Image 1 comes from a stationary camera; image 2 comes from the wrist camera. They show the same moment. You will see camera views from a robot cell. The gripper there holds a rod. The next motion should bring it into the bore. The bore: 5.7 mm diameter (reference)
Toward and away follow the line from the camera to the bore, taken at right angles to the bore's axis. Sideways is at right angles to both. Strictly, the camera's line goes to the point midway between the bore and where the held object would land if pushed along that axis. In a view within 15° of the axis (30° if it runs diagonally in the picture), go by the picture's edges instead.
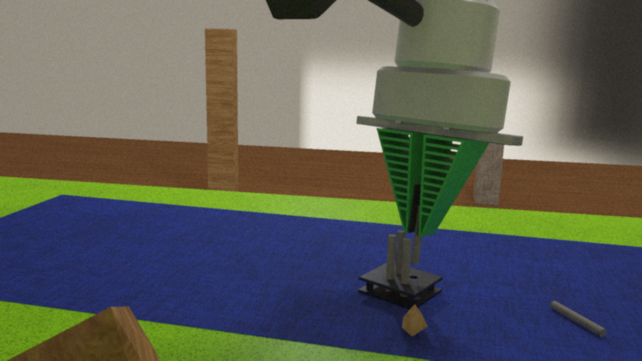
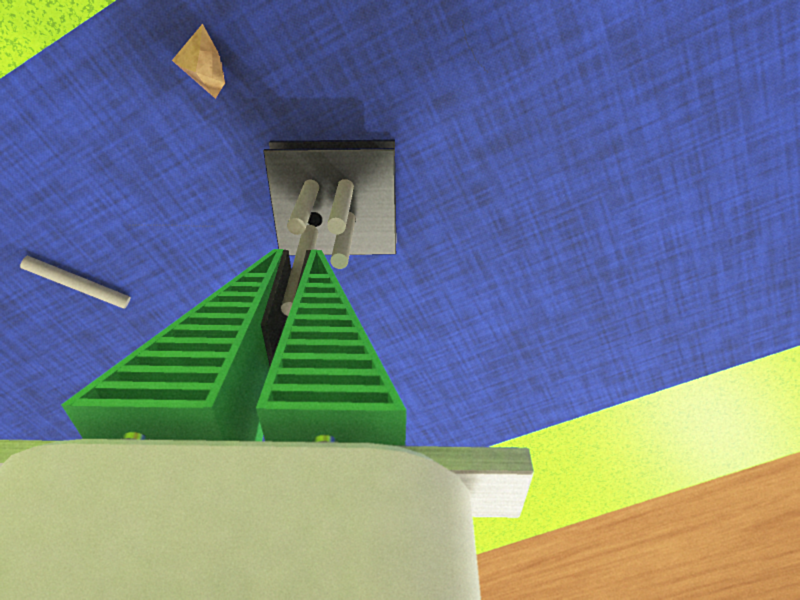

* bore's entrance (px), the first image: (413, 277)
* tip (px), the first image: (414, 263)
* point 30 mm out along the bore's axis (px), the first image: (416, 234)
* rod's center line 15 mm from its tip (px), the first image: (417, 241)
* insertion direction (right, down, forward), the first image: [-0.03, 0.97, 0.23]
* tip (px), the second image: (310, 231)
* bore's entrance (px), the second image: (314, 219)
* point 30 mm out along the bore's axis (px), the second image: (300, 261)
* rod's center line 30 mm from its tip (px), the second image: (295, 289)
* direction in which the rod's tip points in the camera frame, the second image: [0.01, -0.65, 0.76]
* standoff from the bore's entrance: 10 mm
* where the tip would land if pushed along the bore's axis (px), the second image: (314, 219)
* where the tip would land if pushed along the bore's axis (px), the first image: (413, 277)

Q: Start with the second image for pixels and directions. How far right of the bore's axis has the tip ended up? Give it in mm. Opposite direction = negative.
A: 0

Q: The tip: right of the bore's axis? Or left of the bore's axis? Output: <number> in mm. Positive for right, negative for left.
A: 0

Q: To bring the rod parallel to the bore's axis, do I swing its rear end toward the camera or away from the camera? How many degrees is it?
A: toward, 7°

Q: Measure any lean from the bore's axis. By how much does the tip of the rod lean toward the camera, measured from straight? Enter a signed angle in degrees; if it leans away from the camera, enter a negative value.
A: 7°

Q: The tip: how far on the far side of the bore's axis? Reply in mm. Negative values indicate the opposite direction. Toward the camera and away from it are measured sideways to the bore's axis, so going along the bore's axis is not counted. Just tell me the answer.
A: 0

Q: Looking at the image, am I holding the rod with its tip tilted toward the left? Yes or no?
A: Yes
